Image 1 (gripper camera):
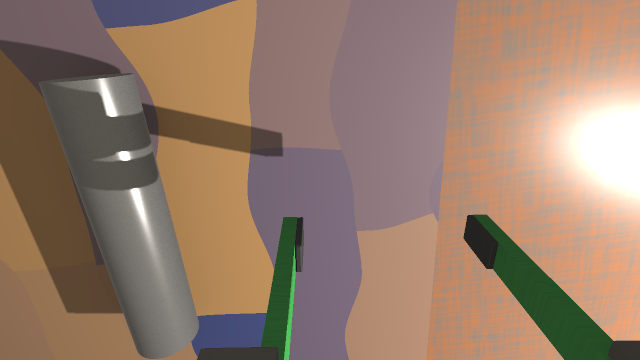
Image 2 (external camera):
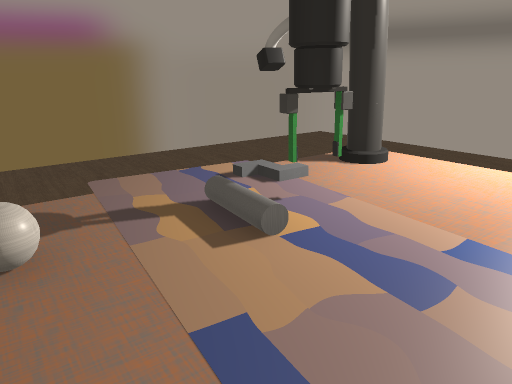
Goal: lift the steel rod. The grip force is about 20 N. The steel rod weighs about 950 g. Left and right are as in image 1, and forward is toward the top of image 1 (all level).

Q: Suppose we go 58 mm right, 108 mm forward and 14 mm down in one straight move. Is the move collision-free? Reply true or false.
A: true
